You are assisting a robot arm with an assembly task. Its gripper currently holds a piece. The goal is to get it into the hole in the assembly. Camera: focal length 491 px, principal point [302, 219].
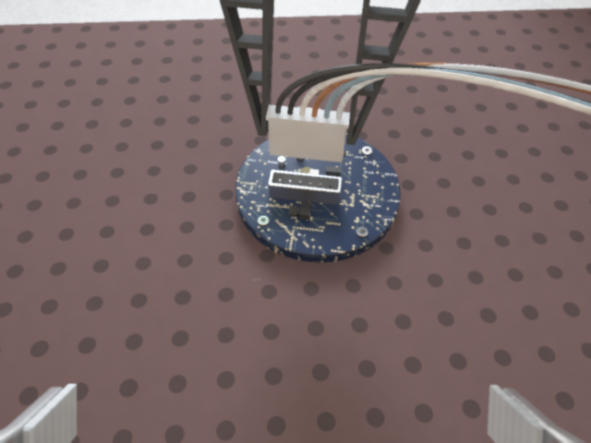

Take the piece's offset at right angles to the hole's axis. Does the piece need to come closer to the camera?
No.
